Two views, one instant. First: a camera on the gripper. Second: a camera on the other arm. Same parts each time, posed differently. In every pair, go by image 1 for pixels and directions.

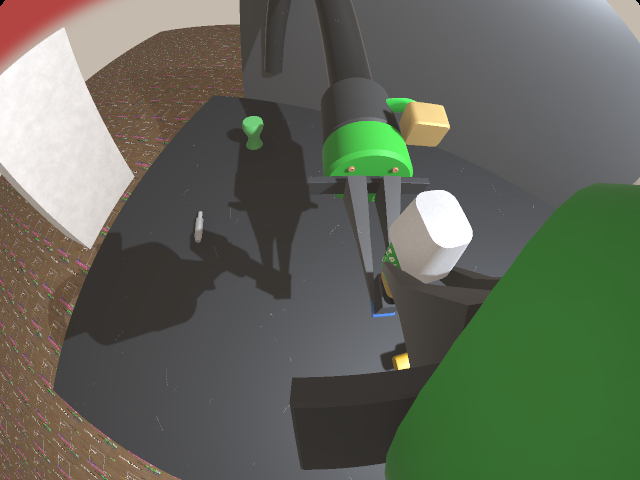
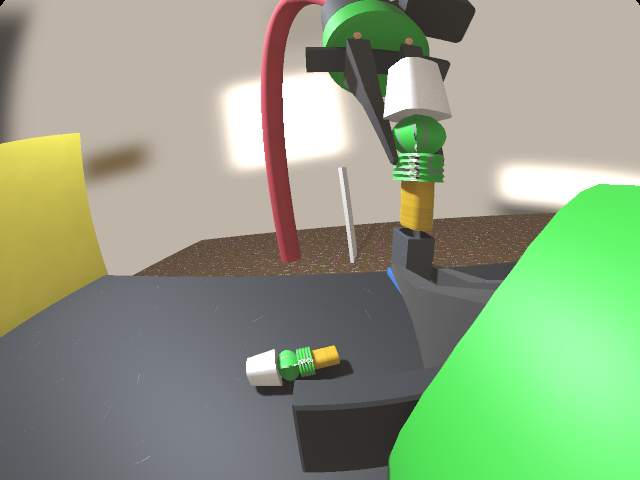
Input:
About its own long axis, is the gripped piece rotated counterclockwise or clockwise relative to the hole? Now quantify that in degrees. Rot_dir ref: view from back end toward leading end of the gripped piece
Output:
10 deg counterclockwise
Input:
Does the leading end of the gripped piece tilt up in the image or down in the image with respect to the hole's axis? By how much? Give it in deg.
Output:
0 deg
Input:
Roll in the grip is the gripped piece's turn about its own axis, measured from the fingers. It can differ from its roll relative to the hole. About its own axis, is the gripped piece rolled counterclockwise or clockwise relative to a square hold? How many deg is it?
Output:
10 deg counterclockwise
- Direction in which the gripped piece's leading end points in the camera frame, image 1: [0.00, 0.44, 0.90]

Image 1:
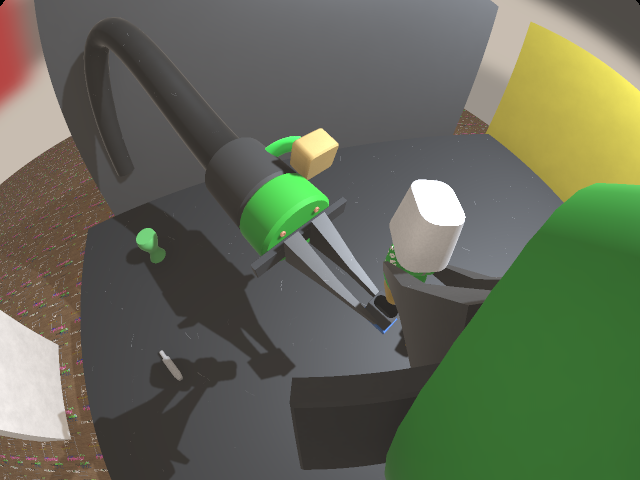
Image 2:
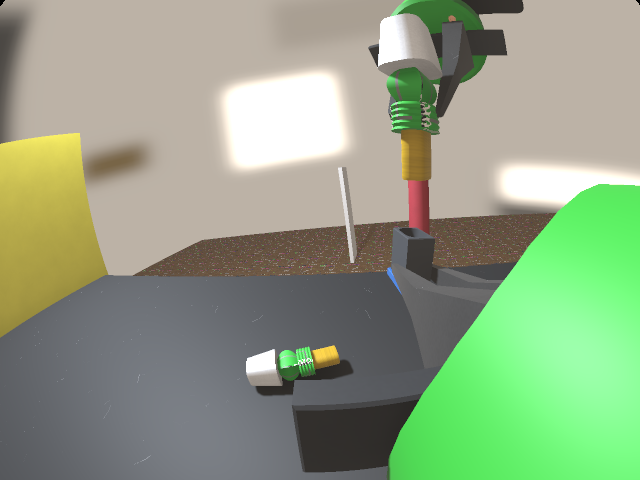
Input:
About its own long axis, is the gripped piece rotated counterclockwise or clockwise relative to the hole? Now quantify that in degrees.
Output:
43 deg clockwise
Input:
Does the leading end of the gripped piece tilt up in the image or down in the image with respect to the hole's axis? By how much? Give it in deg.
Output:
3 deg down
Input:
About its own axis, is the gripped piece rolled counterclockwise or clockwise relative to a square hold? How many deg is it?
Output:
2 deg clockwise
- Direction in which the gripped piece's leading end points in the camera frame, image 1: [0.01, 0.57, 0.82]

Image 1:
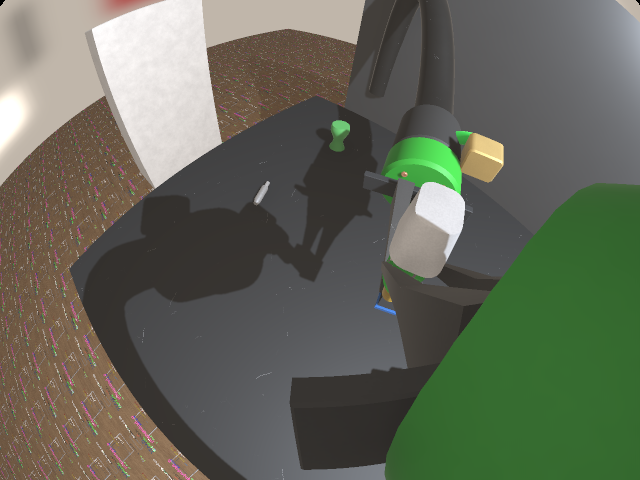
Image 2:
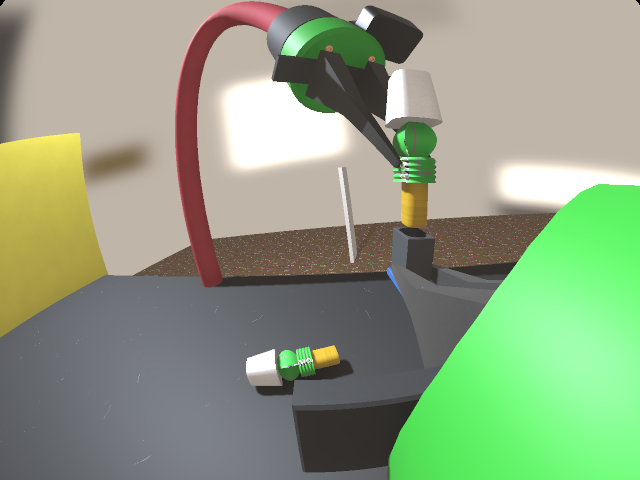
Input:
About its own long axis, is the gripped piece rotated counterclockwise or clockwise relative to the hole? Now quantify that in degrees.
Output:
3 deg clockwise
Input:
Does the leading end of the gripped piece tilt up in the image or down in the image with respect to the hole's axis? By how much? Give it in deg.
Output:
1 deg up
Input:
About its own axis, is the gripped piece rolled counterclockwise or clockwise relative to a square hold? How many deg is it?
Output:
28 deg clockwise
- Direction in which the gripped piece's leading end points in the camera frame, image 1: [0.00, 0.52, 0.85]

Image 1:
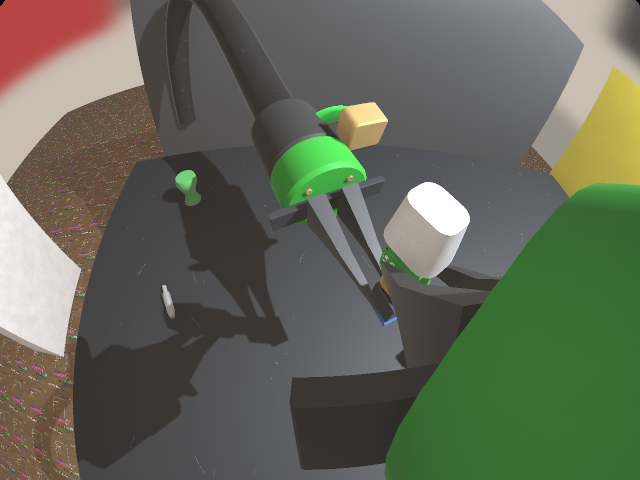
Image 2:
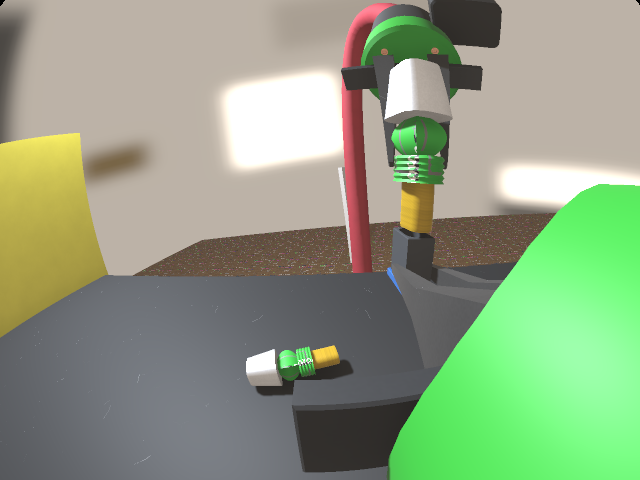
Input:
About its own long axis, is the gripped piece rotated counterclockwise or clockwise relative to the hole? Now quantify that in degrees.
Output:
9 deg counterclockwise
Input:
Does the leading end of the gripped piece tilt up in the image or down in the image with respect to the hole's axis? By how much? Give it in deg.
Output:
0 deg
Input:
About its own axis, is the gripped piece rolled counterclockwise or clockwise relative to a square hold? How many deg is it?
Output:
31 deg counterclockwise
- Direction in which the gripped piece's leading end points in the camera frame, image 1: [0.02, 0.52, 0.85]

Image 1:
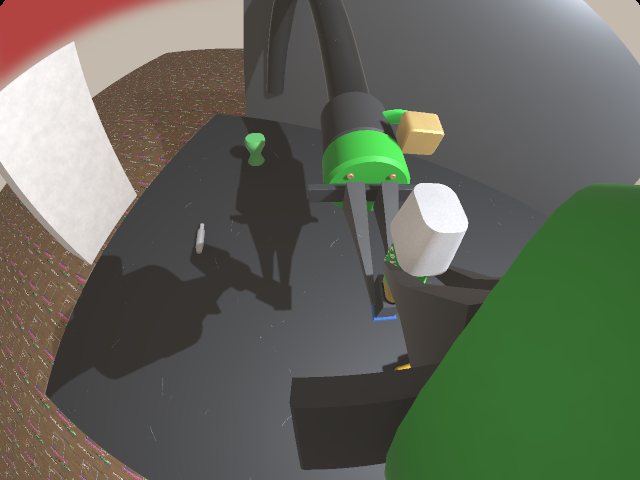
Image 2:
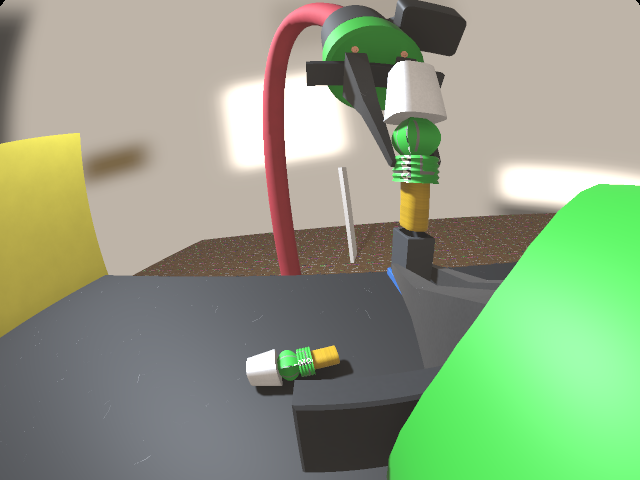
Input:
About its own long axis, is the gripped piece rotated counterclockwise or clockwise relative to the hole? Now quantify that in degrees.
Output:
0 deg
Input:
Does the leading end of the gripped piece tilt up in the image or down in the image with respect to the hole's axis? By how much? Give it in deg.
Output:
0 deg
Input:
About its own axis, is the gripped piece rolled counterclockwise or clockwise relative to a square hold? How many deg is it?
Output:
0 deg
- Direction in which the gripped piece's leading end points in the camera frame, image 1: [0.00, 0.52, 0.85]
